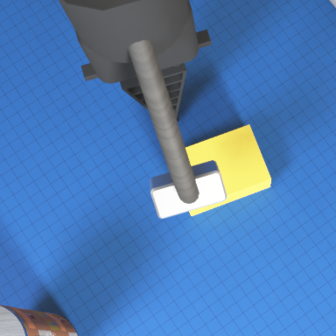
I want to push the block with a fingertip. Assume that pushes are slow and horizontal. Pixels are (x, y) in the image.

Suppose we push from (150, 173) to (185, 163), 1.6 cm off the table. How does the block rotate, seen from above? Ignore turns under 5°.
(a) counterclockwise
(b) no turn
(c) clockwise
c
